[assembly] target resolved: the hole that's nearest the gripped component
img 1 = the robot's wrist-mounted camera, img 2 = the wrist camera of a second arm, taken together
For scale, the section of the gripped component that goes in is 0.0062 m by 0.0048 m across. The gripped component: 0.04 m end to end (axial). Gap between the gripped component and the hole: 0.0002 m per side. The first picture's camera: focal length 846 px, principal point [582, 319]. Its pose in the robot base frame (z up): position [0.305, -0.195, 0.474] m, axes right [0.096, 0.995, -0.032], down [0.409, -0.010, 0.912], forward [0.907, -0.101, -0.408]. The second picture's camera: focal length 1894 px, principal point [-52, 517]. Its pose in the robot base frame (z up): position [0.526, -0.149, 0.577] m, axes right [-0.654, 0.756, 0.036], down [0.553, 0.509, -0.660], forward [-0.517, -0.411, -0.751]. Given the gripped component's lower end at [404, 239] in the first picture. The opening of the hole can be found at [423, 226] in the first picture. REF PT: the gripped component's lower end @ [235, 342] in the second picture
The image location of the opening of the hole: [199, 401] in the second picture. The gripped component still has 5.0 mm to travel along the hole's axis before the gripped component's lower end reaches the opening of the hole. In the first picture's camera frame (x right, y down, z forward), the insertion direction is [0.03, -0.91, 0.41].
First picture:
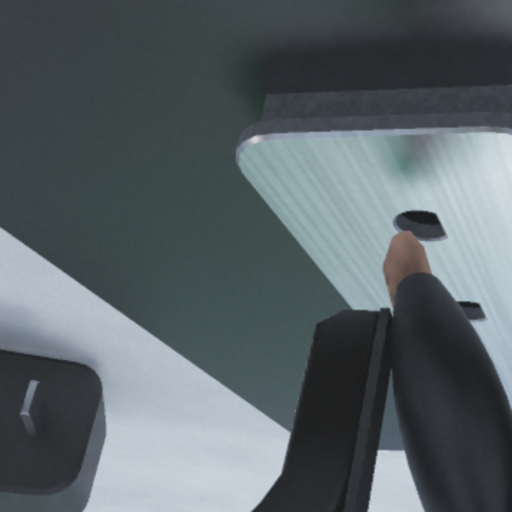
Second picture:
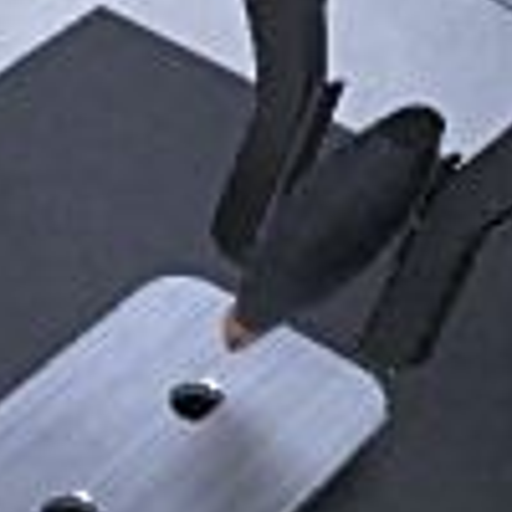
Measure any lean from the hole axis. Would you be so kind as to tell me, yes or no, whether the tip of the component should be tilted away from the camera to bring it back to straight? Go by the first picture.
No
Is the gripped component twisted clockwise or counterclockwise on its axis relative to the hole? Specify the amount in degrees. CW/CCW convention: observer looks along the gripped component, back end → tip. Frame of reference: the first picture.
clockwise, 7°
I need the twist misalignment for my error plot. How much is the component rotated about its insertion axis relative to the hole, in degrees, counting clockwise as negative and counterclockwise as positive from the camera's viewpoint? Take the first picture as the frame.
-7°
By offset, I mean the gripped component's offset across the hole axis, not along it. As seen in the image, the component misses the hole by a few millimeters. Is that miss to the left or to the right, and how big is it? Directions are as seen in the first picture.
To the left, 1.9 mm
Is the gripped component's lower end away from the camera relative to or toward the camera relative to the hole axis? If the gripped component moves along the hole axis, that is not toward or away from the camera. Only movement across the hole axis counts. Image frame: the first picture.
toward
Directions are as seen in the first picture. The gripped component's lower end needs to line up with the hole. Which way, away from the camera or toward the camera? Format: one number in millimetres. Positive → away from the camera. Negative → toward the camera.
5.6
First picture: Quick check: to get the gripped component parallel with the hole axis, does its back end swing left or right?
left
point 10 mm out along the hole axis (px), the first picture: [414, 304]
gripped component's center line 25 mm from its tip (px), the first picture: [465, 452]
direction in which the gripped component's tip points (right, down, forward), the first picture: [-0.32, -0.85, 0.42]
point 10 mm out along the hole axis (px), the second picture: [211, 337]
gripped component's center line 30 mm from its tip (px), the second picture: [365, 187]
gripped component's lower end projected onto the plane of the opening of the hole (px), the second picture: [229, 374]
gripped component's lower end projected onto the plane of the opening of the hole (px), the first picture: [409, 199]
